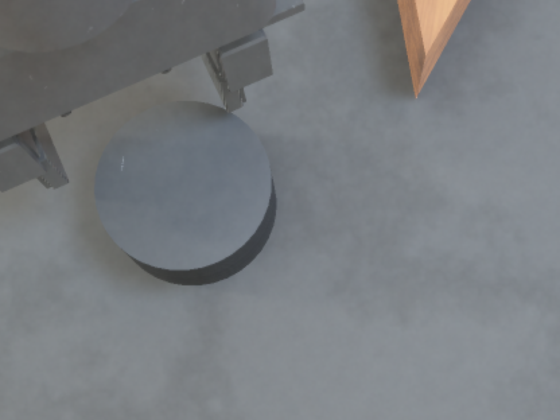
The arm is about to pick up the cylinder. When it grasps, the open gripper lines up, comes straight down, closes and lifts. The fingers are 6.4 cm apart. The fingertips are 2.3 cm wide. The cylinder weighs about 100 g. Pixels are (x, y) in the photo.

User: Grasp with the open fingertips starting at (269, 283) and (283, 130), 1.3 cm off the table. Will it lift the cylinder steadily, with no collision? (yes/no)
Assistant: no
